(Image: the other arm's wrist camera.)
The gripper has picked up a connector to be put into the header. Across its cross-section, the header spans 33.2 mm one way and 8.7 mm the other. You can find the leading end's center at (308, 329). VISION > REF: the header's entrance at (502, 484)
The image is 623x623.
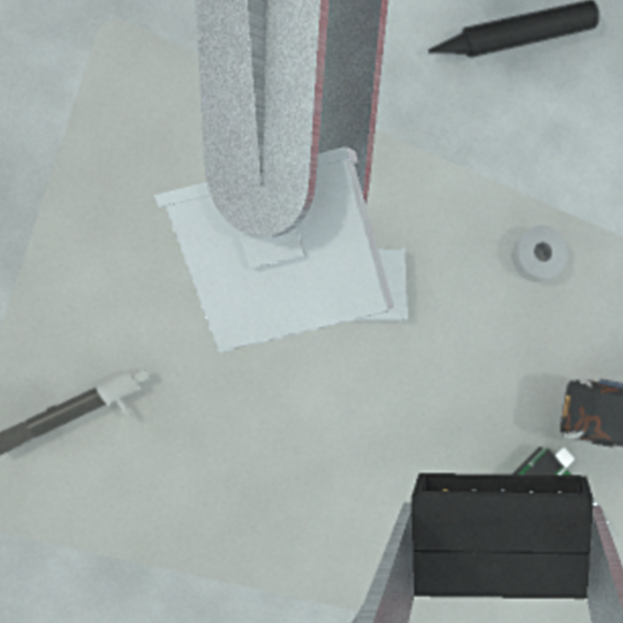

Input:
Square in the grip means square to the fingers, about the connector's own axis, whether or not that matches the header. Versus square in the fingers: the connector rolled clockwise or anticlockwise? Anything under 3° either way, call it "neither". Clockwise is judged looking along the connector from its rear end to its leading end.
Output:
Anticlockwise

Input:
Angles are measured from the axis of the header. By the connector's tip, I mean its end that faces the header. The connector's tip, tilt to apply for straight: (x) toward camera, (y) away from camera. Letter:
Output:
y

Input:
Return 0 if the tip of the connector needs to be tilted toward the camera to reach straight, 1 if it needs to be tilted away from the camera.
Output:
1

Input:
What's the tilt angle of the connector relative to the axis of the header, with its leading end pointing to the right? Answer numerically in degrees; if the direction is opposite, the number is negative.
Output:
14

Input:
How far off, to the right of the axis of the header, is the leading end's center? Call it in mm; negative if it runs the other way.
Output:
-37.4

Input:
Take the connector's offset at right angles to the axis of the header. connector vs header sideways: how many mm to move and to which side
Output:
37.4 mm, right

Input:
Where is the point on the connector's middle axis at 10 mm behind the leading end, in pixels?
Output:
(291, 276)

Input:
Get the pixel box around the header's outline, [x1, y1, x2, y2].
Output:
[420, 475, 584, 493]

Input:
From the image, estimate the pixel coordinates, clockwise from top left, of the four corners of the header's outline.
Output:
(425, 475), (580, 477), (584, 493), (420, 491)

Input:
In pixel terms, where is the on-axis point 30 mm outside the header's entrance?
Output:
(505, 341)

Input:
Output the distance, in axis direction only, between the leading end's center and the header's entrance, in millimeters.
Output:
31.9 mm

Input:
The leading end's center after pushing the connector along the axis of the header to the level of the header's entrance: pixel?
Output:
(320, 484)

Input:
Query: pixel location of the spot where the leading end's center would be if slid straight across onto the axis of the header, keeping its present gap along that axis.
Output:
(505, 331)

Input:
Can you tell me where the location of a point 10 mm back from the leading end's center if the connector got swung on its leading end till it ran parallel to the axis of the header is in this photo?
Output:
(304, 275)
